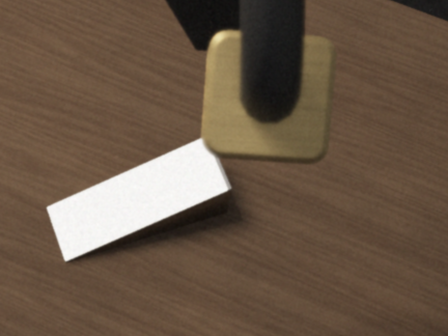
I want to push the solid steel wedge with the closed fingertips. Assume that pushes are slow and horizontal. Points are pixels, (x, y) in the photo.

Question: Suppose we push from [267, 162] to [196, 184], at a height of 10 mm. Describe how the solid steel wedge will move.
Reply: It slides along with almost no turn.
